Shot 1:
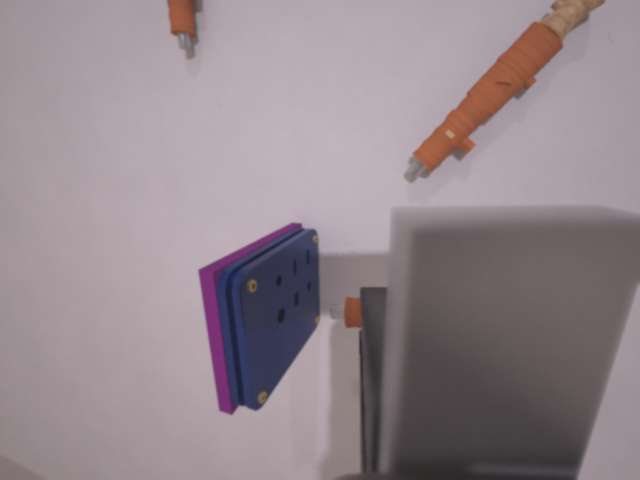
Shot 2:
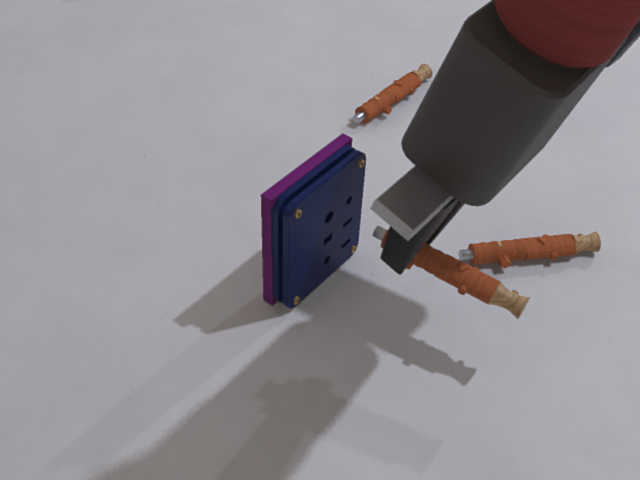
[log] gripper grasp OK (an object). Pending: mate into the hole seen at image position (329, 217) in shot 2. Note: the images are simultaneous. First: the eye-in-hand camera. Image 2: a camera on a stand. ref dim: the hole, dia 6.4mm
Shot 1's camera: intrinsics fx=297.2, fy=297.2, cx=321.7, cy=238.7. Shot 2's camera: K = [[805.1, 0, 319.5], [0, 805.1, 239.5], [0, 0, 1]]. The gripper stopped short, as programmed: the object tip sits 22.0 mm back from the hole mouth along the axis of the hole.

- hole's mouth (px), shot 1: (281, 315)
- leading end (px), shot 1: (331, 311)
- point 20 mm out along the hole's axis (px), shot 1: (327, 324)
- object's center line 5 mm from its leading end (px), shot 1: (344, 312)
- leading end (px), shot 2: (375, 230)
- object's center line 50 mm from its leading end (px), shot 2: (473, 282)
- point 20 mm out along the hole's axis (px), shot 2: (363, 236)
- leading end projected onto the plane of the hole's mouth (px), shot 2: (337, 209)
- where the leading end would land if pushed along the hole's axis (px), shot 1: (280, 302)
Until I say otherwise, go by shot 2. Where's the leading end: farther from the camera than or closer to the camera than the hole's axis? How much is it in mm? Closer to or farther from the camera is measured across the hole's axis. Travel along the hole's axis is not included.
farther, 3.7 mm
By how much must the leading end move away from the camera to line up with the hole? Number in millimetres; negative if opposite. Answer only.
-3.7
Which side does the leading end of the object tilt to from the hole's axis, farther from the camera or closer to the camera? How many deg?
closer, 8°
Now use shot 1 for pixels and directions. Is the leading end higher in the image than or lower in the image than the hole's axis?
higher
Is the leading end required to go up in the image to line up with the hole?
no
